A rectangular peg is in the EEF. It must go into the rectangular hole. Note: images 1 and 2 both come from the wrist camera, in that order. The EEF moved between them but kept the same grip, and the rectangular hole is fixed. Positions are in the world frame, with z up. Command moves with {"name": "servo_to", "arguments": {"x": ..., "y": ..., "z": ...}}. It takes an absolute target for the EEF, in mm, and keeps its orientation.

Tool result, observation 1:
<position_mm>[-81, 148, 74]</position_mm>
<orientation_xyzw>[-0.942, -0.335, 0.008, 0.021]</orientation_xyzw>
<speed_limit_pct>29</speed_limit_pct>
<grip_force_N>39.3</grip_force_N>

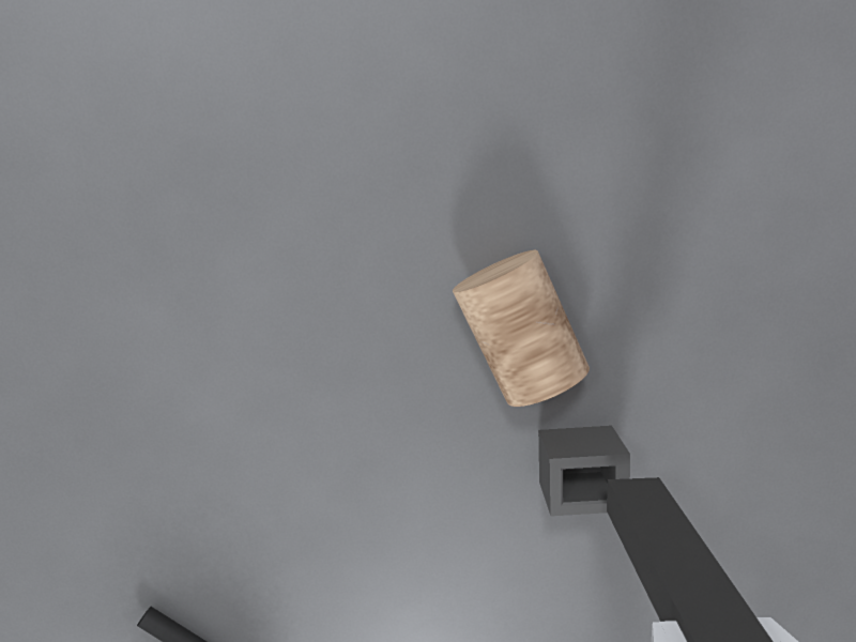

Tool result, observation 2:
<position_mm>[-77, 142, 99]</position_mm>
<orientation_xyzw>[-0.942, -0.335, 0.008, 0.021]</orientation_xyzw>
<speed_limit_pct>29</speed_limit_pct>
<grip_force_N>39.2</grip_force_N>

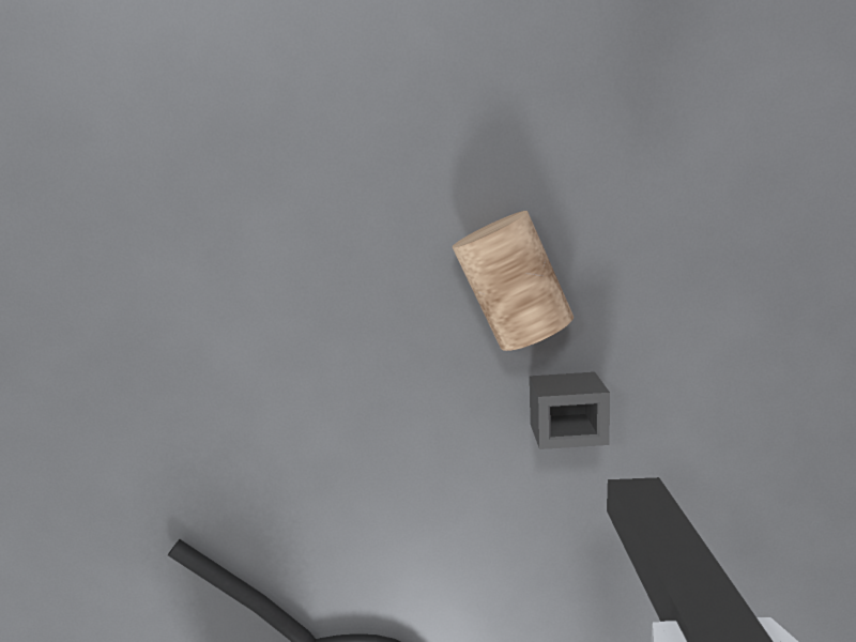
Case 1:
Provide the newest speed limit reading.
29%

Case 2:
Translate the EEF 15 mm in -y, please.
{"name": "servo_to", "arguments": {"x": -77, "y": 127, "z": 99}}
